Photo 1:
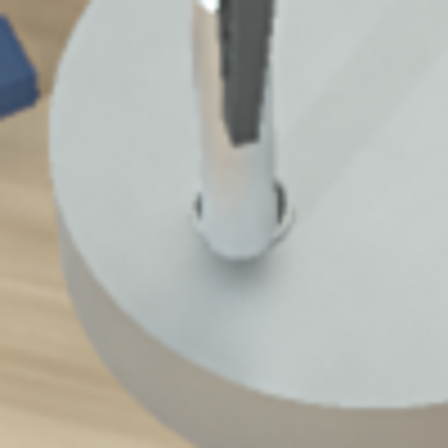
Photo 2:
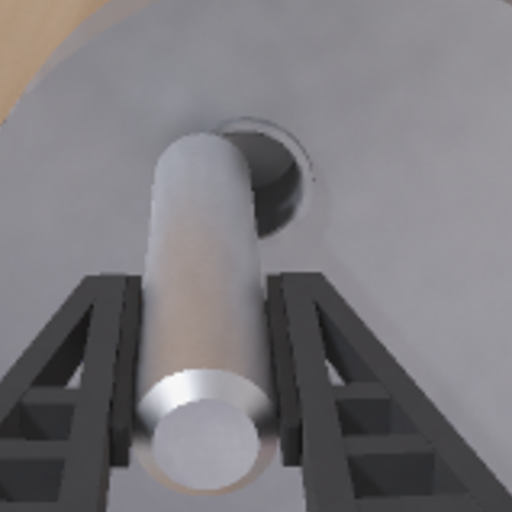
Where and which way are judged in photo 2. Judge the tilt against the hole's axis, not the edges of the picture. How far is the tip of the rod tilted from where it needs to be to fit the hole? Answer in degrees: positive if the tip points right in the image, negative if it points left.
-3°

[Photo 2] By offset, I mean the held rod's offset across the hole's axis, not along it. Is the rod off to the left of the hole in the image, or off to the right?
It's off to the left.

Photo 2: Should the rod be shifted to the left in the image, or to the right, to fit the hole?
It should be shifted to the right.

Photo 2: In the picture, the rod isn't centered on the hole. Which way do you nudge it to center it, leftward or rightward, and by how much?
Rightward, 6.0 mm

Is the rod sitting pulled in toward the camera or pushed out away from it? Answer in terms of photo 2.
Pulled in toward the camera, 1.3 mm.

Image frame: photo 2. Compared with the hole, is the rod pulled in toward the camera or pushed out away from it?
Pulled in
